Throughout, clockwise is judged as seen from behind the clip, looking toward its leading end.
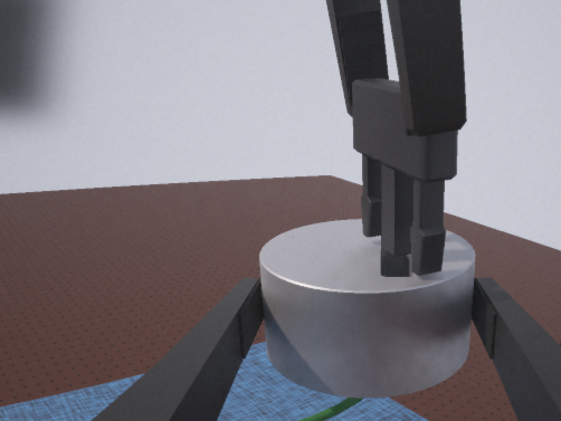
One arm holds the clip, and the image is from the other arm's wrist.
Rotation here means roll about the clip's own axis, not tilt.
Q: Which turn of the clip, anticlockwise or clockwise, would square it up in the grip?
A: Clockwise
